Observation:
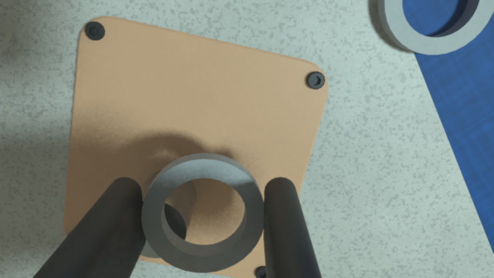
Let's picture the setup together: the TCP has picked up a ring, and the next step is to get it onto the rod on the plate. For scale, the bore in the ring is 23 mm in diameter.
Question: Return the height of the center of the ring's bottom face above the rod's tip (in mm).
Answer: 2.0

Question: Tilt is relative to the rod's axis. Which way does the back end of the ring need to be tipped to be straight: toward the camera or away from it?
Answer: The back end needs to be tipped away from the camera.

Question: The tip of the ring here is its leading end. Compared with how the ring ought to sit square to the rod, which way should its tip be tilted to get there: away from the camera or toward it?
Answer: Toward it

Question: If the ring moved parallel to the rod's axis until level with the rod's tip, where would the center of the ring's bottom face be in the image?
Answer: (205, 205)

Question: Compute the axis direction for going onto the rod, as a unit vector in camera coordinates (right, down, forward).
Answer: [0.00, -0.30, 0.95]

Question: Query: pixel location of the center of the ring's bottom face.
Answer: (204, 208)

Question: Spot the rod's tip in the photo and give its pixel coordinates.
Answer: (153, 230)

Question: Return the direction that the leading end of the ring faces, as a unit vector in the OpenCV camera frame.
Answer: [-0.09, -0.24, 0.97]

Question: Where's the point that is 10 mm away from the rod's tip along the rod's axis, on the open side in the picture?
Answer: (145, 249)

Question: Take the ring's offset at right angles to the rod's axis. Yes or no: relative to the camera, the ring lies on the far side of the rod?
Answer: No

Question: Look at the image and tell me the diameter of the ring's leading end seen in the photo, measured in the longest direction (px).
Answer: 117

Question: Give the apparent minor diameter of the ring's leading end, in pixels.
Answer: 107

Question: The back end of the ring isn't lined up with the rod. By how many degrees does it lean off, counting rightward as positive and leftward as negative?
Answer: +4°

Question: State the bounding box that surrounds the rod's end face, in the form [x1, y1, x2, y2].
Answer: [120, 200, 186, 258]
